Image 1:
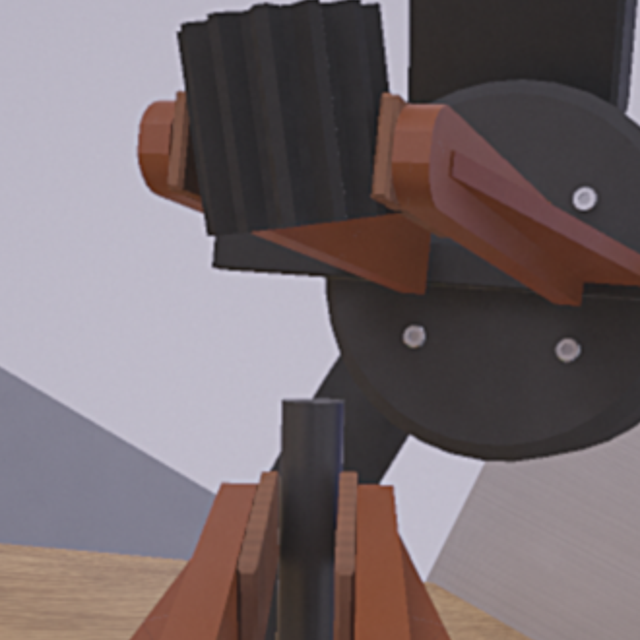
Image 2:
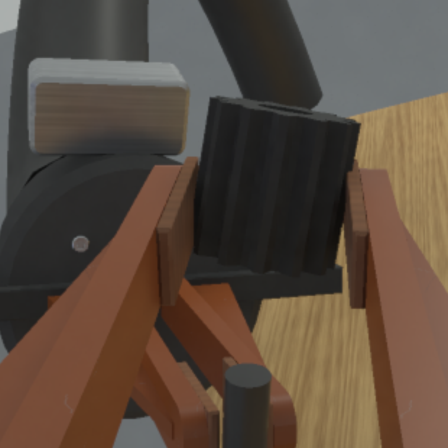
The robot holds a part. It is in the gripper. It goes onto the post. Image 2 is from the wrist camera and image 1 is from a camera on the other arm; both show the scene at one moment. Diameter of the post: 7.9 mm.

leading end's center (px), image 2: (261, 253)
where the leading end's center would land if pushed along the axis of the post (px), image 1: (302, 400)
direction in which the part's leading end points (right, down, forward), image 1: [0.12, 0.97, 0.21]
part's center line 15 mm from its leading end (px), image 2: (276, 163)
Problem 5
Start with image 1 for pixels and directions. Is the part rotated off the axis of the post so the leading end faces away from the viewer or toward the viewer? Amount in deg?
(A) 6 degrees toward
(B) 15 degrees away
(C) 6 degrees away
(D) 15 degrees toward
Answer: C
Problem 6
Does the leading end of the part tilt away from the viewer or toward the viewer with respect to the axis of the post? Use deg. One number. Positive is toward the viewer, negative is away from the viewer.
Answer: -6
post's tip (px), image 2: (248, 375)
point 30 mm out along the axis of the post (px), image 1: (318, 153)
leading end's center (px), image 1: (305, 224)
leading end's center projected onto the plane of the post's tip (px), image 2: (254, 372)
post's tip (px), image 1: (312, 400)
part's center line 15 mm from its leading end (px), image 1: (289, 96)
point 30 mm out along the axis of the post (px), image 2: (257, 205)
